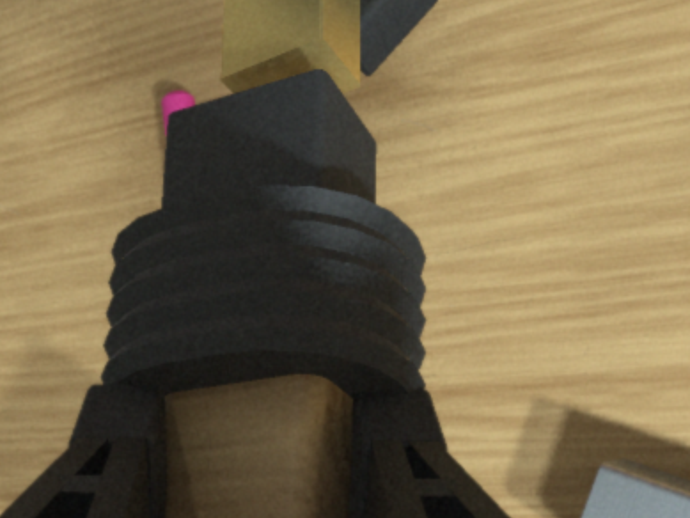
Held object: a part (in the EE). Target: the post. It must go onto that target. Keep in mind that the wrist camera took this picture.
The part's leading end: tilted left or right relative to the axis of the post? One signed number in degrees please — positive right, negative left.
1.2
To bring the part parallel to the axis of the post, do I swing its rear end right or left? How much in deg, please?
Right, 1.2°
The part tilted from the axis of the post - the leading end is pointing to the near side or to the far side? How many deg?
Near side, 1.2°
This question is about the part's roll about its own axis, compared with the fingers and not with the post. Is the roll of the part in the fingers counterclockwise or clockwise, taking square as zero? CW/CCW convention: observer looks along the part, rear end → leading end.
Counterclockwise
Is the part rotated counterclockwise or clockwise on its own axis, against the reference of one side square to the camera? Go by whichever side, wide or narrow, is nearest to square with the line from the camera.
Counterclockwise
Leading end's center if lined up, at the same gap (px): (290, 129)
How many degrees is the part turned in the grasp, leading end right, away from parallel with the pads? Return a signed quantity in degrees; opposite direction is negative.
1.8
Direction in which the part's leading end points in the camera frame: [0.04, -0.97, 0.25]
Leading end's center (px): (273, 128)
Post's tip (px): (290, 82)
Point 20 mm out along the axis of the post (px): (288, 213)
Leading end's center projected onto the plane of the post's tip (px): (274, 81)
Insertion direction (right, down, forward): [0.02, -0.96, 0.27]
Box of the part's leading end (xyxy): [163, 64, 379, 181]
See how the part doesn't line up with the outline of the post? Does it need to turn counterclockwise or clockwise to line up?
counterclockwise
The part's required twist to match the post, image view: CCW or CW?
CCW
